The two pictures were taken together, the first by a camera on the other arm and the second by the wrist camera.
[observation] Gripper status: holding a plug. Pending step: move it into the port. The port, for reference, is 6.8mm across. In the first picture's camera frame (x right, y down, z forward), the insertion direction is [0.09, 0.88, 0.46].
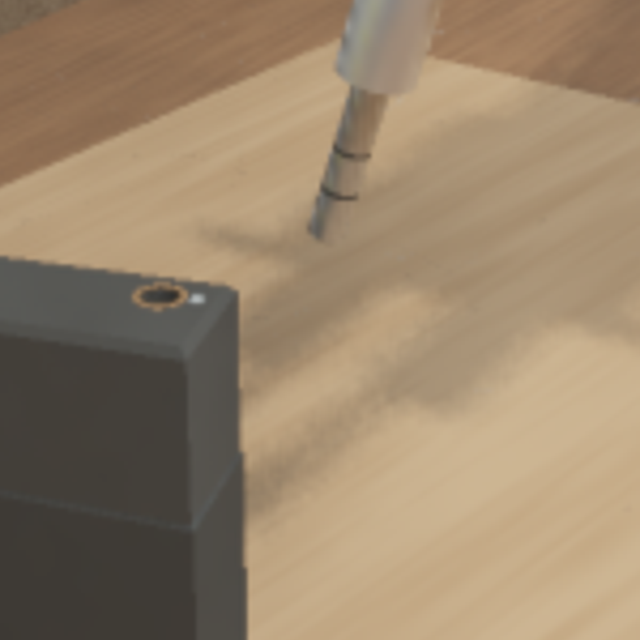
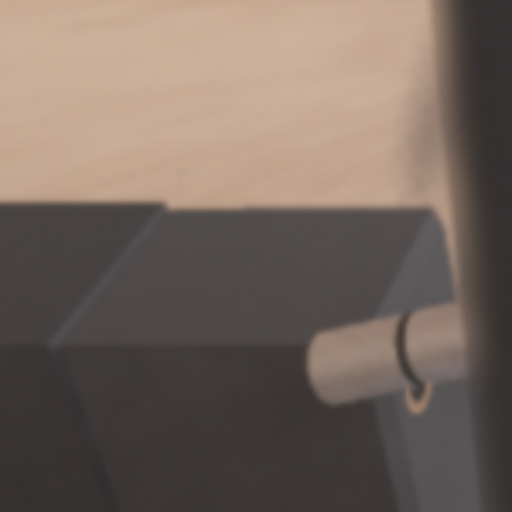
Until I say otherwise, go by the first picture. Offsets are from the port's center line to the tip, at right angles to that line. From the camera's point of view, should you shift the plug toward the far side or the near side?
The near side

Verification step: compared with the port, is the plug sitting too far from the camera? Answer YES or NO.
YES

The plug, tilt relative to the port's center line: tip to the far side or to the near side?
far side

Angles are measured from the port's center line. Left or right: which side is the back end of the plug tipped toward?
Right

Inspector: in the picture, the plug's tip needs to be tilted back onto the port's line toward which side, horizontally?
Right

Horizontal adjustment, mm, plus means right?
-26.7 mm

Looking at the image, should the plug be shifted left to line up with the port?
Yes
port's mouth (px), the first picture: (160,296)
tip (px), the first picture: (324,238)
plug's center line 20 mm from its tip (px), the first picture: (357,132)
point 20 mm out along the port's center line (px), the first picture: (155,182)
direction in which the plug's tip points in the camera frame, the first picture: [-0.14, 0.82, 0.55]
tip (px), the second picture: (320,370)
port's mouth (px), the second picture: (418,371)
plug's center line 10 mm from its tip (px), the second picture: (425,347)
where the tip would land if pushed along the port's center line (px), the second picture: (297,370)
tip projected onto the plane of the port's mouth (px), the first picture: (324,248)
